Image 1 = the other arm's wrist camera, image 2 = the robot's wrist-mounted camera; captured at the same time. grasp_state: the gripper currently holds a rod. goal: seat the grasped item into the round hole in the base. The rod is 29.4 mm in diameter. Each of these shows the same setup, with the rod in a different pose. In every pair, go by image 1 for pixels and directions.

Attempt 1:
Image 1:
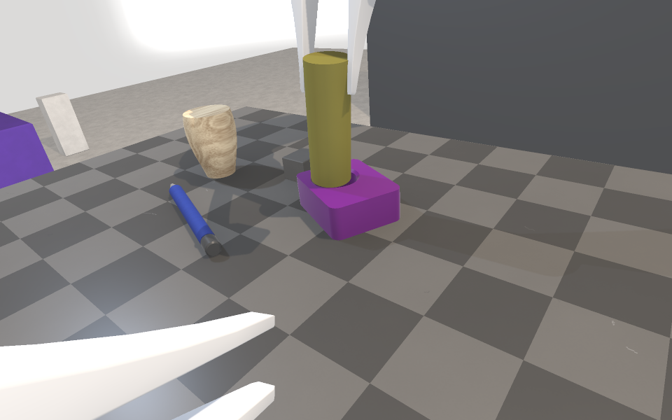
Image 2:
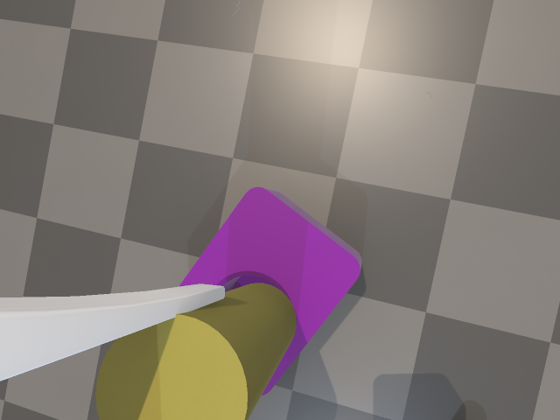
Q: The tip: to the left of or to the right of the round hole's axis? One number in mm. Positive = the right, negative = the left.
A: -3

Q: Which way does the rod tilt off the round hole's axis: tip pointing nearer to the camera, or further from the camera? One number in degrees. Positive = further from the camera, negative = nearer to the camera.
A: 6.5

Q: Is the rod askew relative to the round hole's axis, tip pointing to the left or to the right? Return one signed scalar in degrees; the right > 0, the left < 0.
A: -2.9
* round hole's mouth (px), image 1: (335, 176)
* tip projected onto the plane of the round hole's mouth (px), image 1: (331, 179)

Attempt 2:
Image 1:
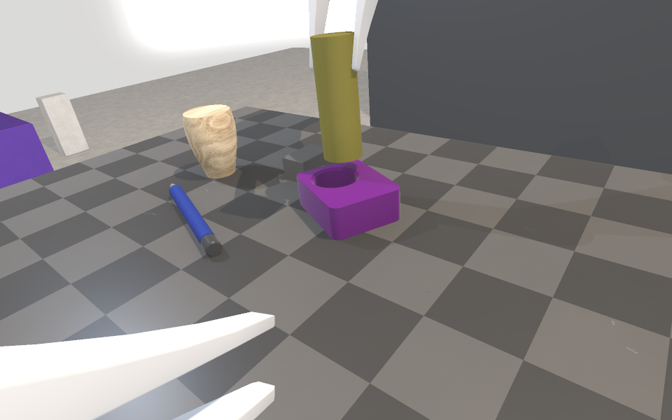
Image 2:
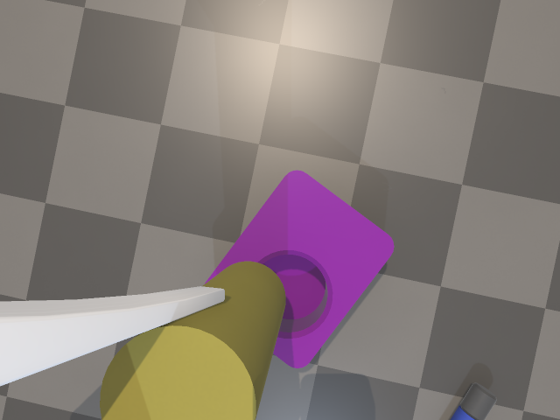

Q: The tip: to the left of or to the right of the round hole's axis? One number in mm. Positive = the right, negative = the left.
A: 7

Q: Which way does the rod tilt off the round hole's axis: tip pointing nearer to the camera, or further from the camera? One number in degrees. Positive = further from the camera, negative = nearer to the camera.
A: -1.1

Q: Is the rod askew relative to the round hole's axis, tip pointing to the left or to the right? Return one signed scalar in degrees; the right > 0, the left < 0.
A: 0.8
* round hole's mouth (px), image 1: (335, 176)
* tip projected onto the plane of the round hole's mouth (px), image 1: (344, 169)

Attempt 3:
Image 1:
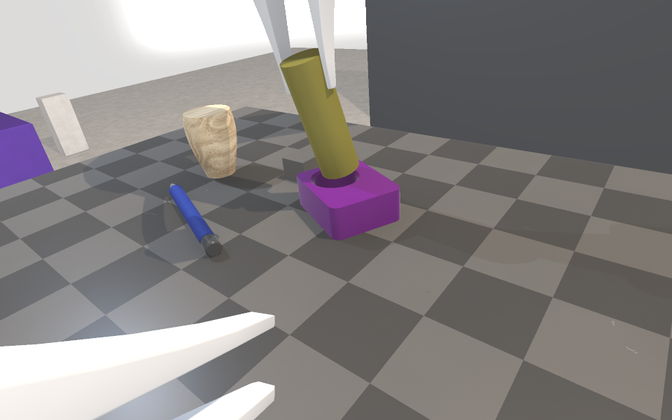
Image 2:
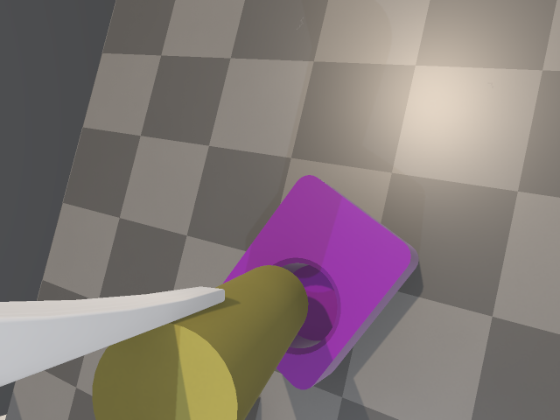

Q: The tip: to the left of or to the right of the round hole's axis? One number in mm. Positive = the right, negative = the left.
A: 4

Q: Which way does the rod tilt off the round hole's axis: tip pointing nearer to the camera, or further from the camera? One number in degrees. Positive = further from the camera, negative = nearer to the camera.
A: 6.8

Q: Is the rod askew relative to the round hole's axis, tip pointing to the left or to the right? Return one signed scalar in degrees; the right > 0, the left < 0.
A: 13.0
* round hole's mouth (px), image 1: (335, 176)
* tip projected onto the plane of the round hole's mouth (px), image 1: (340, 172)

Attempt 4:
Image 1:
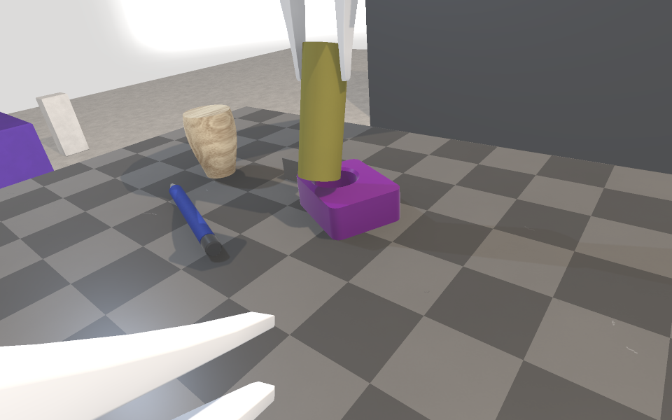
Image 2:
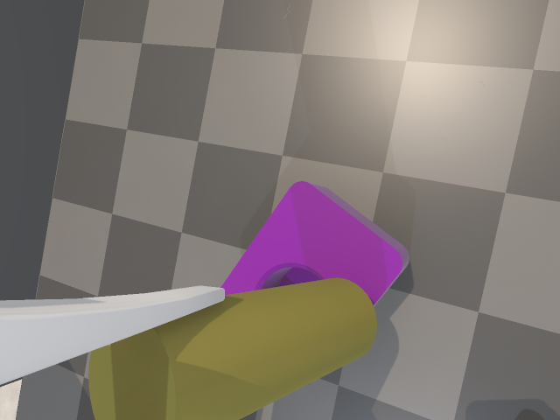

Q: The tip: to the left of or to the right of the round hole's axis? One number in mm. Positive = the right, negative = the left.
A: -11

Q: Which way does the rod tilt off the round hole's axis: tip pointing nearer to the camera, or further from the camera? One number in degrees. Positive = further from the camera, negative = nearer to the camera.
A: -11.8

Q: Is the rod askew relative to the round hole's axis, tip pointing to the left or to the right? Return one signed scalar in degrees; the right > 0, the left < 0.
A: -8.7
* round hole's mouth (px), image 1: (335, 176)
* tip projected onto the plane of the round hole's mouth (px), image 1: (320, 189)
